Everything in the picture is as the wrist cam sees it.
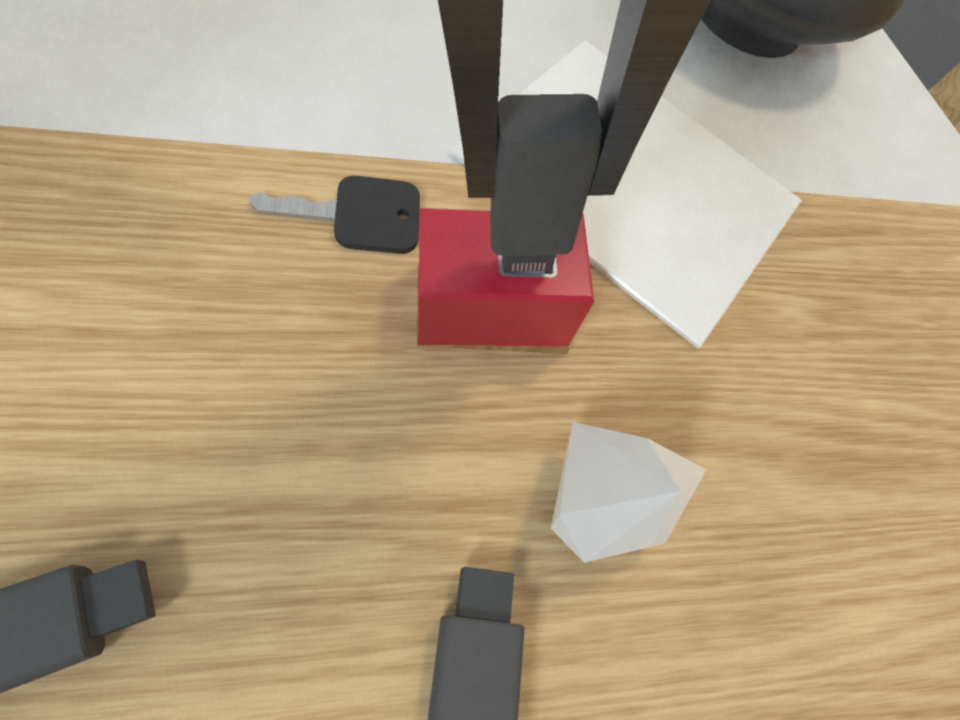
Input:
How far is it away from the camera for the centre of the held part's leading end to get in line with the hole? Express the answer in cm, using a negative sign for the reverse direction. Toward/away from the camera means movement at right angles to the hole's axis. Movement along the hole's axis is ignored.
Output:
0.15
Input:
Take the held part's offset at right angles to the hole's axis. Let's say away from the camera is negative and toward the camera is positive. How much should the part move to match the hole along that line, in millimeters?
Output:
-1.5 mm
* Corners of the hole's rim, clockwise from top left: (501,250), (551,252), (553,274), (502,273)
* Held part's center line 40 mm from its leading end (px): (544,150)
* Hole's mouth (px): (527,262)
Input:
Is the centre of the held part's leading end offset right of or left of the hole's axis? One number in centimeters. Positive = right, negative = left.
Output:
-0.03
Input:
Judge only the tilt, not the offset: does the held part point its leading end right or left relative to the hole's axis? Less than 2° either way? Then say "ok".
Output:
Right
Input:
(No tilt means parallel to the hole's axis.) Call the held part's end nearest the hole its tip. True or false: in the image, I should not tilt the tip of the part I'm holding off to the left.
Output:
False
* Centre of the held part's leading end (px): (526,261)
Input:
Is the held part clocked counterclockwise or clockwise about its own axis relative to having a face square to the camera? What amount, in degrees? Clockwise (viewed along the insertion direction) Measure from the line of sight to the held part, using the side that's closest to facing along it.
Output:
Counterclockwise, 11°
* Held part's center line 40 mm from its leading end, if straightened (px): (561,150)
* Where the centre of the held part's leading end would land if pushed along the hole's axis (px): (525,266)
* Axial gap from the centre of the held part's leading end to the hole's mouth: 0.27 cm
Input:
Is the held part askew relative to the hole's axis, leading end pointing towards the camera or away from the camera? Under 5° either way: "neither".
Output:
neither
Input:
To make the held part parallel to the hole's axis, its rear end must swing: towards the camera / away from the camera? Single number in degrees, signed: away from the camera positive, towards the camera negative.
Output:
2
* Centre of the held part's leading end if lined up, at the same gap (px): (529,257)
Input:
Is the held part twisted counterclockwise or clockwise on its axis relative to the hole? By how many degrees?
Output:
0°
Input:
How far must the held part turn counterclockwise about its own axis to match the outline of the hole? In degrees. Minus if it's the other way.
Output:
0
